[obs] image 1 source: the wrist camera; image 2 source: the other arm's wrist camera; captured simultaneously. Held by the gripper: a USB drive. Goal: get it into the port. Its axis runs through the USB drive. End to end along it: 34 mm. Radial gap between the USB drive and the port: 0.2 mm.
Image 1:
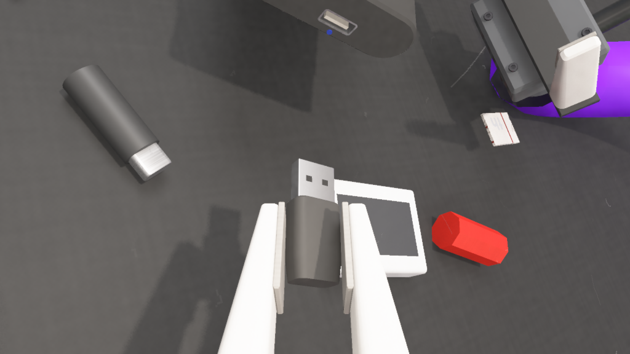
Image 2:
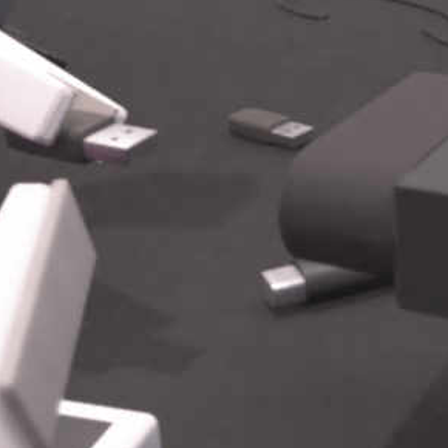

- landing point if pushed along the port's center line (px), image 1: (321, 22)
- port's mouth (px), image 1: (337, 22)
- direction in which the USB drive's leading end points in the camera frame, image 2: [0.93, 0.14, -0.35]
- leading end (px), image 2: (143, 148)
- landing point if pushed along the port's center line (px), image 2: (363, 184)
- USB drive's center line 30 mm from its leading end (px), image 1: (313, 267)

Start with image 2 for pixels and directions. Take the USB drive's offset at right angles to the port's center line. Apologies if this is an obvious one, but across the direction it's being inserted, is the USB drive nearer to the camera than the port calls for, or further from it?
further
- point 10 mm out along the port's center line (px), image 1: (336, 44)

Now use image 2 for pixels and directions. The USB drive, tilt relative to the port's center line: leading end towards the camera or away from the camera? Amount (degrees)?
away, 3.3°
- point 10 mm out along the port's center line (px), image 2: (309, 172)

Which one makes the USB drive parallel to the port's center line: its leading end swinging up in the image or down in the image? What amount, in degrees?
up, 0.7°
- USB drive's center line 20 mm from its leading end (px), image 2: (71, 135)

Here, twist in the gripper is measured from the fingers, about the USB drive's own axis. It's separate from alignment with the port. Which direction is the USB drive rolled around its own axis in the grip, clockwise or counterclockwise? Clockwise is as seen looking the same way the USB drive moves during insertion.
clockwise
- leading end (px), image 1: (312, 166)
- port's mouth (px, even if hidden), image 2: (352, 179)
